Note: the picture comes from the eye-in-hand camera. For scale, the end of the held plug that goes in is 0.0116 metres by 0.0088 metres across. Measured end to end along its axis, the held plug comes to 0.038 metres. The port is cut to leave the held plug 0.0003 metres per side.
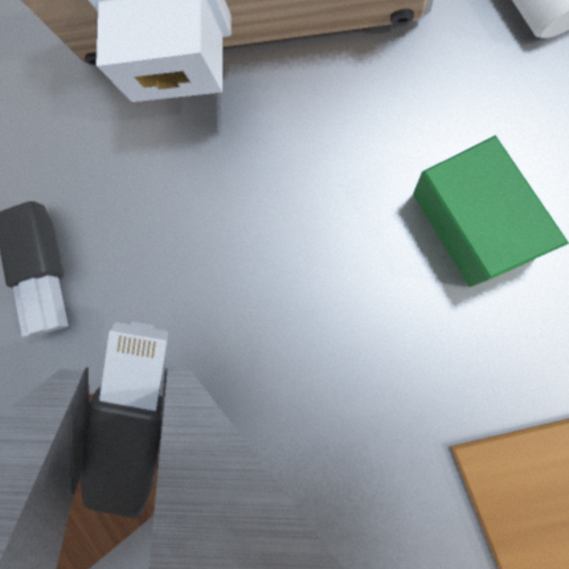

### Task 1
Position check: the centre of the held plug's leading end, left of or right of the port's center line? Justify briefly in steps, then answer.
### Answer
Leading end at [139, 330], port at [162, 79]
Gap along the axis ≈ 59.3 mm
Pushed straight in, it lands at [144, 60]
Its miss has a component of 18.7 px left
Scale that way ≈ 4.31 px/mm
Offset = 18.7 / 4.31 = 4.3 mm
Answer: Left
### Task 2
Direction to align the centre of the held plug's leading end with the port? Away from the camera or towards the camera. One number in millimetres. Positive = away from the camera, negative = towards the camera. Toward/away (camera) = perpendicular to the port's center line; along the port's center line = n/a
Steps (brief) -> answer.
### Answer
Leading end at [139, 330], port at [162, 79]
Gap along the axis ≈ 59.3 mm
Pushed straight in, it lands at [144, 60]
Its miss has a component of 18.9 px towards the camera
Scale that way ≈ 1.79 px/mm
Offset = 18.9 / 1.79 = 10.6 mm
Answer: 10.6
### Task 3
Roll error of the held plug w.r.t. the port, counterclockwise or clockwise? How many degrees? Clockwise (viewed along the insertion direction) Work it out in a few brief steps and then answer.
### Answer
Across its leading end, its midline runs from [111, 326] to [167, 335]
Matched to the port, that would run from [113, 324] to [166, 337]
So it's rolled about 15° clockwise
Answer: 15° clockwise
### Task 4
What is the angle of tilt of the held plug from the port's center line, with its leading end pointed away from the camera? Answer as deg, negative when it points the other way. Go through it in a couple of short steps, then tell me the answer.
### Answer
If it were straight, the held plug would be seen about 90° from end-on
It's seen about 109° from end-on
Its rear end leans 109 - 90 = 19° away from the camera, so its leading end points towards the camera
Answer: -19
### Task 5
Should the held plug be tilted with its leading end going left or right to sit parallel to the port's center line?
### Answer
Left
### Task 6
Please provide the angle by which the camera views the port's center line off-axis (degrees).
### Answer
67
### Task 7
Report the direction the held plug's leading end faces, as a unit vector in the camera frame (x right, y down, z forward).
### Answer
[0.15, -0.98, -0.13]
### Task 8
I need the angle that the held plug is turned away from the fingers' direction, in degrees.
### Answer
84
